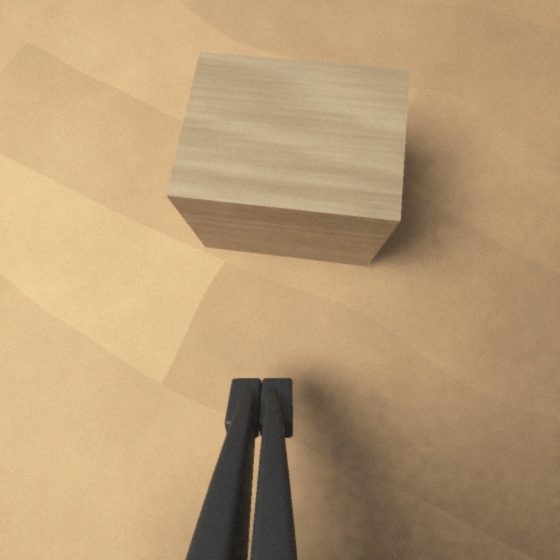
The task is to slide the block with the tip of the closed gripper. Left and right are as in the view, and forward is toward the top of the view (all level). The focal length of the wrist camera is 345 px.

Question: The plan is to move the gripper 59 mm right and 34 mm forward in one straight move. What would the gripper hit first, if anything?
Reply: Nothing

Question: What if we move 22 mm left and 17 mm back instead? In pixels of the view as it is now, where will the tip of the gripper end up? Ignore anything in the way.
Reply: (189, 445)

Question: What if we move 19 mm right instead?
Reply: (322, 385)

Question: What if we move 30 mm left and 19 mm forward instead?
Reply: (171, 324)

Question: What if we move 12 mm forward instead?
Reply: (262, 346)
